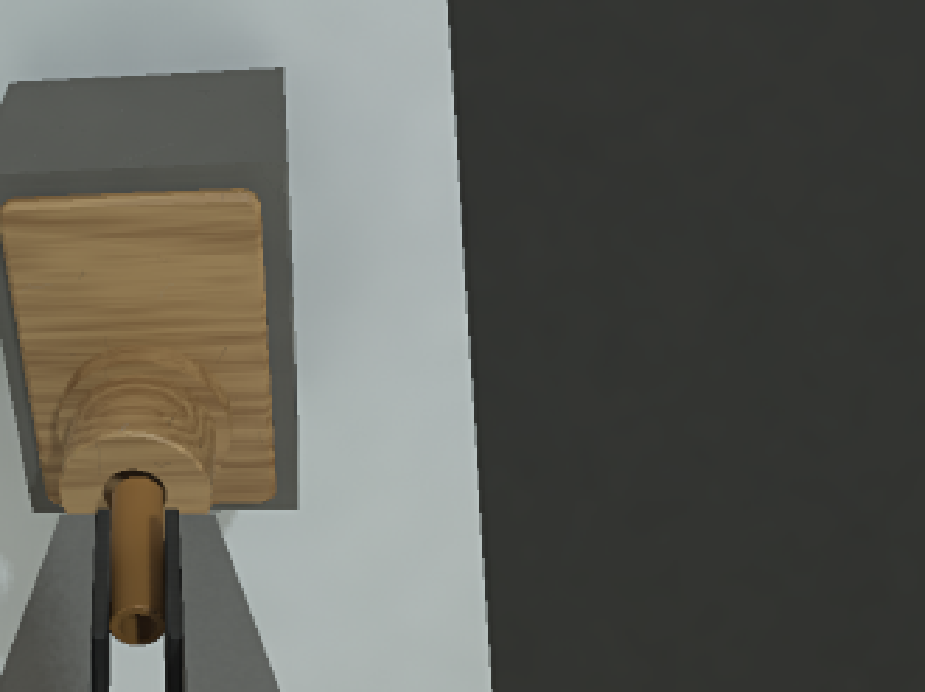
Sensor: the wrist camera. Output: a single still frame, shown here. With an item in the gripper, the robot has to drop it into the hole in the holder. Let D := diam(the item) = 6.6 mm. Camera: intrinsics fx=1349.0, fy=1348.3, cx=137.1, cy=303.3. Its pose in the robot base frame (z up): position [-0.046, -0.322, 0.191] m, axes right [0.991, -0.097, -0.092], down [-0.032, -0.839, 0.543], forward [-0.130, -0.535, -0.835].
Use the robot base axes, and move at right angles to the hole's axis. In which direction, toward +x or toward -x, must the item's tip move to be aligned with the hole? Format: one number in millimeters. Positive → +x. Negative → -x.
-1.3

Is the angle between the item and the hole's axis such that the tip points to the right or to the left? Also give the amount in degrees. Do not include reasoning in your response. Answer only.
Left, 5 deg

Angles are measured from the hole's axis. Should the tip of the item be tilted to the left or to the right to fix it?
The tip should be tilted to the right.

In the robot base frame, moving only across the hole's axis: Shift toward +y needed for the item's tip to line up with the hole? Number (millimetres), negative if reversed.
-4.6

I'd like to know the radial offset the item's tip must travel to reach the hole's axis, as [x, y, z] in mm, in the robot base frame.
[-1.3, -4.6, 0.0]

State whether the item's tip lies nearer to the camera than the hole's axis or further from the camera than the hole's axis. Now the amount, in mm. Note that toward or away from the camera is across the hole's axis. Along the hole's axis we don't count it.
Nearer, 4.7 mm

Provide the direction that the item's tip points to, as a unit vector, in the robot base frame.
[-0.09, 0.01, -1.00]

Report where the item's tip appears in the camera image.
[137, 496]

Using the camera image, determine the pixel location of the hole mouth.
[134, 494]

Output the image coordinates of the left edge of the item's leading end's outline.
[112, 494]

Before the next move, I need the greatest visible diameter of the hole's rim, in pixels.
65 px

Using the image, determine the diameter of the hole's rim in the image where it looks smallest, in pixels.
49 px

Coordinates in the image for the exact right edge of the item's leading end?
[162, 498]

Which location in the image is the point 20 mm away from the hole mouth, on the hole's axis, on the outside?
[119, 601]

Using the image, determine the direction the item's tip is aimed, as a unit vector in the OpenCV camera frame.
[0.00, -0.54, 0.84]

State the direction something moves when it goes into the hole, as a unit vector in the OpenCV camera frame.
[0.09, -0.54, 0.83]

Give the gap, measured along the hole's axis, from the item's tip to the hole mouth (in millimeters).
5.7 mm

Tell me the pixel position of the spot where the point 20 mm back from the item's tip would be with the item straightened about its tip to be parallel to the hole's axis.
[122, 608]

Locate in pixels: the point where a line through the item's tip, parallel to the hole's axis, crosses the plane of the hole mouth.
[141, 468]
